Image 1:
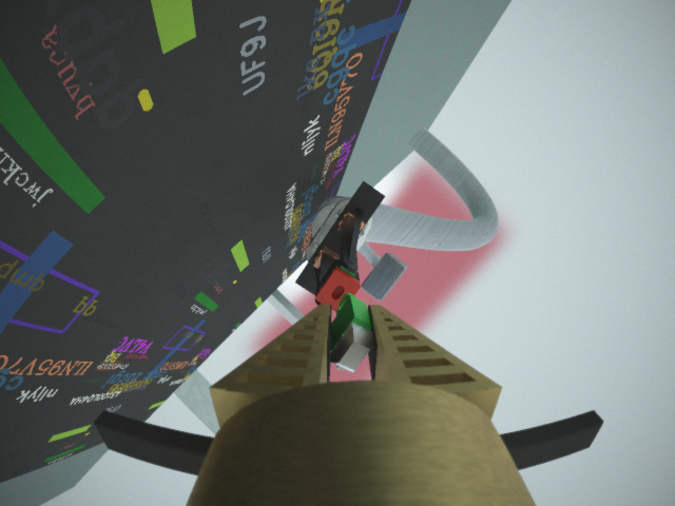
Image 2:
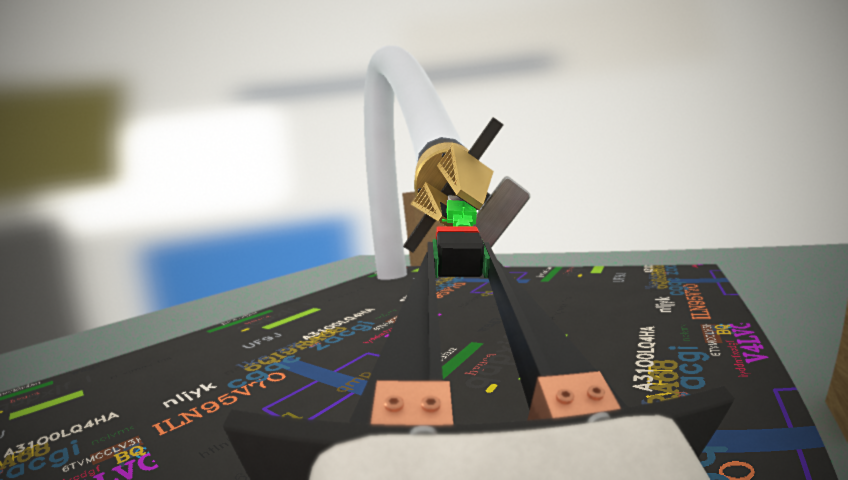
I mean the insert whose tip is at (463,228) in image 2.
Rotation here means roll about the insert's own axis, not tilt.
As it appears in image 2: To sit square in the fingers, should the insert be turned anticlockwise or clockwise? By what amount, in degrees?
clockwise, 30 degrees

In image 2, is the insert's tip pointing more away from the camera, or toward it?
toward

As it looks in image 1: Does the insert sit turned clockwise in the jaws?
yes
